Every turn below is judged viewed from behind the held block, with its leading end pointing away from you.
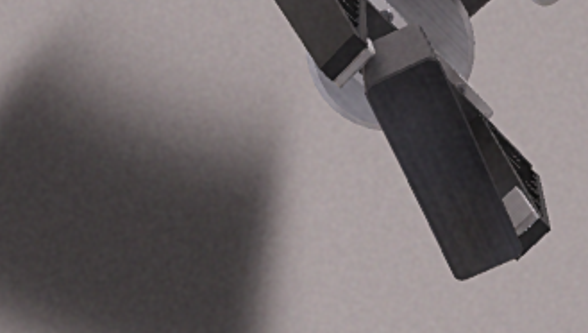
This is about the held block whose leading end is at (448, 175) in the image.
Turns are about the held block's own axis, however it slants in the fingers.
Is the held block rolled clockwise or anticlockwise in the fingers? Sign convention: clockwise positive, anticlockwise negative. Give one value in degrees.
-20
